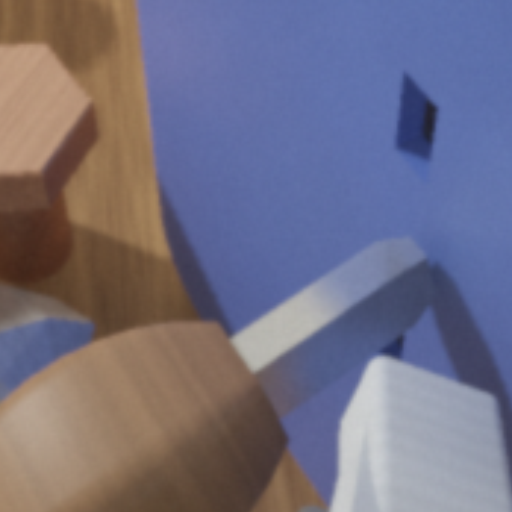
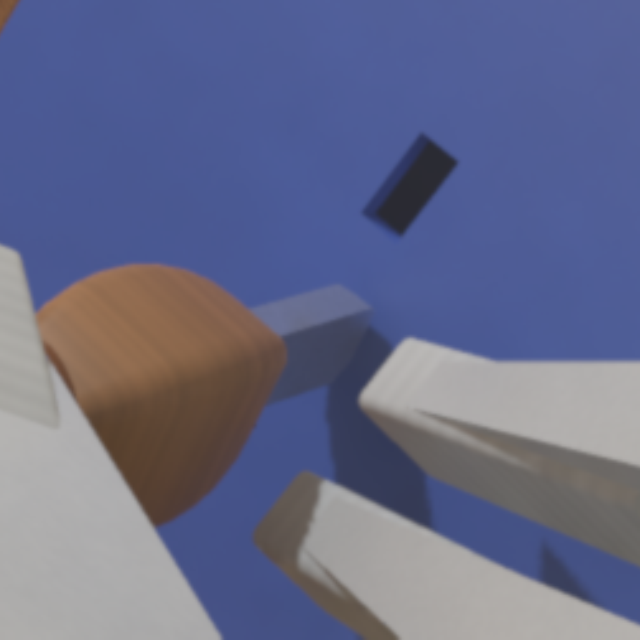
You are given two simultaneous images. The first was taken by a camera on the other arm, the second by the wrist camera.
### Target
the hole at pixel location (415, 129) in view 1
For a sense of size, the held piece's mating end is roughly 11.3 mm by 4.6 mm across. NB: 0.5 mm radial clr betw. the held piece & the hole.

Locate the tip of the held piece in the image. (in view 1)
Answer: x=423, y=266
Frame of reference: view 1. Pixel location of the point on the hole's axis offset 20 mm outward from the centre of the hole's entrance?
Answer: x=238, y=220
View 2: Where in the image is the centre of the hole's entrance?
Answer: x=408, y=188
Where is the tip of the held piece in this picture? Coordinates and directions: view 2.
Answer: x=351, y=328
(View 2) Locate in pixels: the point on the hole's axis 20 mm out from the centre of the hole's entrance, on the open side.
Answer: x=319, y=185
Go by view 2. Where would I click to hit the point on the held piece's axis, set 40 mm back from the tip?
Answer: x=113, y=403
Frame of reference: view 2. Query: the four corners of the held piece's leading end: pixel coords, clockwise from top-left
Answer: x=354, y=293, x=376, y=311, x=349, y=362, x=328, y=345
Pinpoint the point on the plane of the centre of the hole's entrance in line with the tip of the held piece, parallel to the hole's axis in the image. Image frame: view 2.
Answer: x=355, y=328
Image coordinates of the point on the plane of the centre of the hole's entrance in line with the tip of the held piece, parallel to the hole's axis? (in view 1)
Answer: x=430, y=262
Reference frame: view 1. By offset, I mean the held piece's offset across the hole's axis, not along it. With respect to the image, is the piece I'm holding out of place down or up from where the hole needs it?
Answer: down
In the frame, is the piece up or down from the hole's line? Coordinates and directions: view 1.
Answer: It's down from the line in the frame.
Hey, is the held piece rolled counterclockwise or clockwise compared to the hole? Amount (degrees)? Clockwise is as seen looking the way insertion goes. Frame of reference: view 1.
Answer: Counterclockwise, 5 degrees
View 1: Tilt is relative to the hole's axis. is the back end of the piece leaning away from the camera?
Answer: yes
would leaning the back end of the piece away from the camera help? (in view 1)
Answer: no
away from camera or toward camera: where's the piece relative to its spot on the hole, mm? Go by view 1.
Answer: away from camera, 13 mm
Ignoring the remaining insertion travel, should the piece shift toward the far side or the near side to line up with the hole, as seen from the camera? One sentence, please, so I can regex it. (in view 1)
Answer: It should shift toward the near side.
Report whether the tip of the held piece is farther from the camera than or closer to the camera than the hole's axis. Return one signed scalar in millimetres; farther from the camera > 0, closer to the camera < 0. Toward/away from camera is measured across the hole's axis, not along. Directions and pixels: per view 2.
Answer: +8
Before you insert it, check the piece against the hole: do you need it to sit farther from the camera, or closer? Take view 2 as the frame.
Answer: Closer
